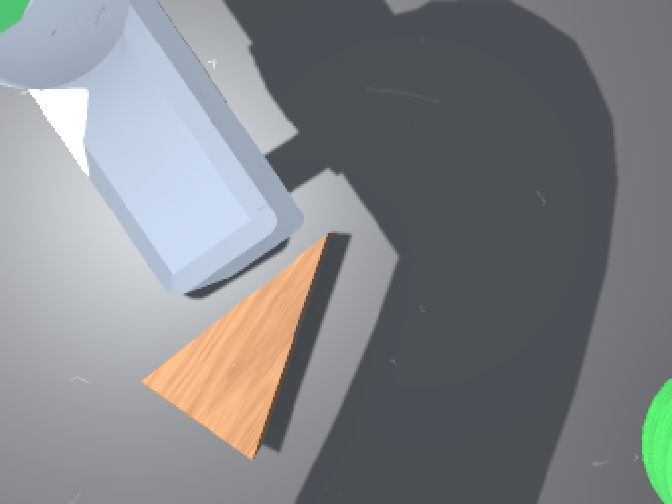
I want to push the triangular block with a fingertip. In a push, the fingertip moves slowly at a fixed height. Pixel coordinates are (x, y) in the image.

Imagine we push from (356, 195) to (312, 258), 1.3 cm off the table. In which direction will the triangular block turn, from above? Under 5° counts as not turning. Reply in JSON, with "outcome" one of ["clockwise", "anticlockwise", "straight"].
{"outcome": "straight"}
